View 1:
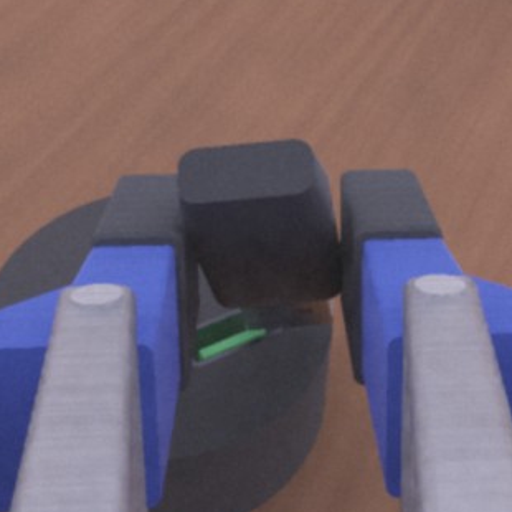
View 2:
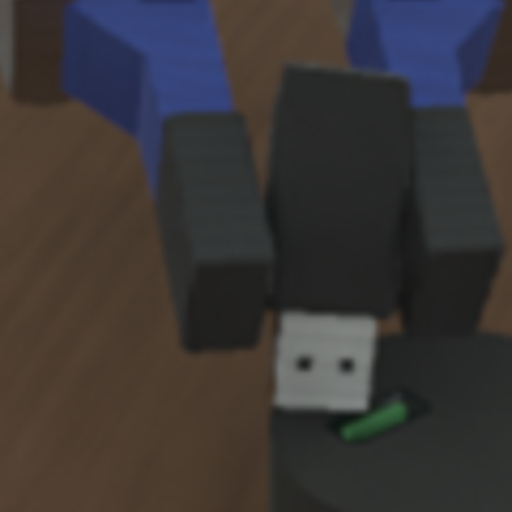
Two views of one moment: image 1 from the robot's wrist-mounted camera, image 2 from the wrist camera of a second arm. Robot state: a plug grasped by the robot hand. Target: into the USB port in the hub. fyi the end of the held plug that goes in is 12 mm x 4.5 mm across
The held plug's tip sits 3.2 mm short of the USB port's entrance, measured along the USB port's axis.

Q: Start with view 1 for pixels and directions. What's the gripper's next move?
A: Swing the plug's upper end 9 deg right and 18 deg away from the camera, pivoting on its tip. Roll it 28 deg counterclockwise, as seen from its upper end. Shift the plug 8.2 mm left and 1.2 mm toward the camera. Then guide it straight in.
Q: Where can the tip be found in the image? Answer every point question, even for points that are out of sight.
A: x=289, y=312
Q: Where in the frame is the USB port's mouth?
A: x=229, y=332
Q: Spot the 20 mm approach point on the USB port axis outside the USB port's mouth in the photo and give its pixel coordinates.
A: x=230, y=232
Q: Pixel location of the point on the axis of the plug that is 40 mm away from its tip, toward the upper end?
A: x=246, y=173
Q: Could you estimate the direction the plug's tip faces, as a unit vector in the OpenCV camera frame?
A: [0.08, 0.49, 0.87]
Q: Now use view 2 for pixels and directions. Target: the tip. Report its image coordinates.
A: x=317, y=405
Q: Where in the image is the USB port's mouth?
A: x=378, y=416
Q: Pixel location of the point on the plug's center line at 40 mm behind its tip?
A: x=347, y=76
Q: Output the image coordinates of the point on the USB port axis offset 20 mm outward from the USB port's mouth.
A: x=382, y=276
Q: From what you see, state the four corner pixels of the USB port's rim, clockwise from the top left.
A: x=327, y=424, x=401, y=391, x=429, y=408, x=355, y=442
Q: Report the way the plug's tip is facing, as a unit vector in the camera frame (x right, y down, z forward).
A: [-0.13, 0.93, 0.33]
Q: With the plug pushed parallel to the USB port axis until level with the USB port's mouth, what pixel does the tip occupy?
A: x=317, y=427
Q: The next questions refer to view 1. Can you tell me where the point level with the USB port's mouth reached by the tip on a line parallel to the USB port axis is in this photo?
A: x=288, y=327
